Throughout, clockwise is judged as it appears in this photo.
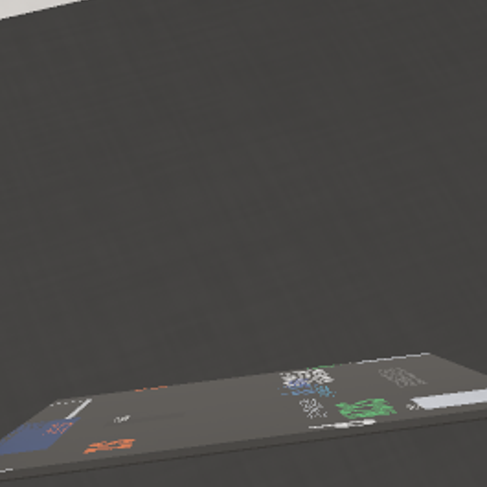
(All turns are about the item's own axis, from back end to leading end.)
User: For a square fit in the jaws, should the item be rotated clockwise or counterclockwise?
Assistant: Clockwise
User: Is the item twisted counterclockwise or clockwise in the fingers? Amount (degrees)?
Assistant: Counterclockwise, 4.9°
